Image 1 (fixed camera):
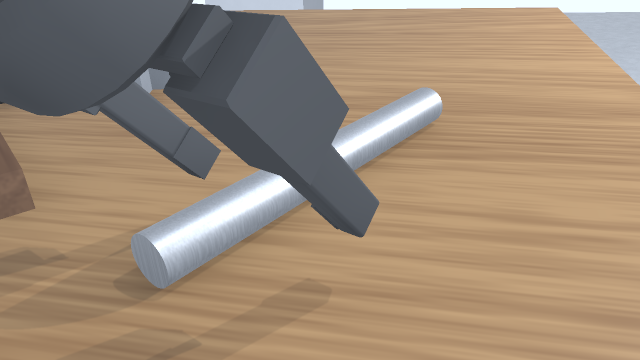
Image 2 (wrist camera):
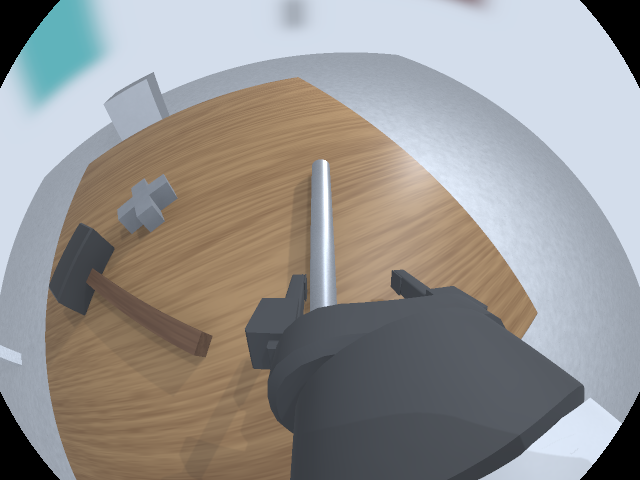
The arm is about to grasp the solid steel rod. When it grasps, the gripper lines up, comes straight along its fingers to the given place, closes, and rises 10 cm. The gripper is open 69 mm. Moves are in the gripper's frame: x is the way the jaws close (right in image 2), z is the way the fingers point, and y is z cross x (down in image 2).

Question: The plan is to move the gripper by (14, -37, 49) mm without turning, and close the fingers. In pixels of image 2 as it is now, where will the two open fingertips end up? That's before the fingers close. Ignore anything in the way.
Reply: (321, 229) and (389, 228)

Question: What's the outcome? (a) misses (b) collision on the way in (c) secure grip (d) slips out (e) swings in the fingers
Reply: b
